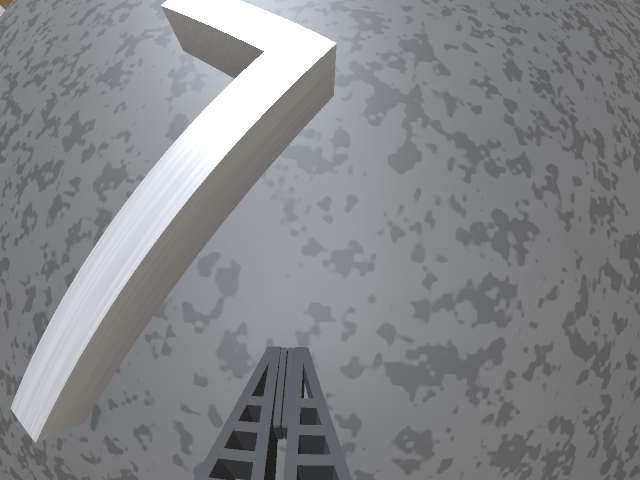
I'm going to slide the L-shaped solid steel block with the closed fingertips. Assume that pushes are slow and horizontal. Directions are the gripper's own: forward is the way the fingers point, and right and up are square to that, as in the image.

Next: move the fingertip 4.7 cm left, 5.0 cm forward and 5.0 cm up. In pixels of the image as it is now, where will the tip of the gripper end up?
[169, 150]

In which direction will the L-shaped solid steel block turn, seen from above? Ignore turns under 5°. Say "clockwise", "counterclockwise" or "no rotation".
no rotation
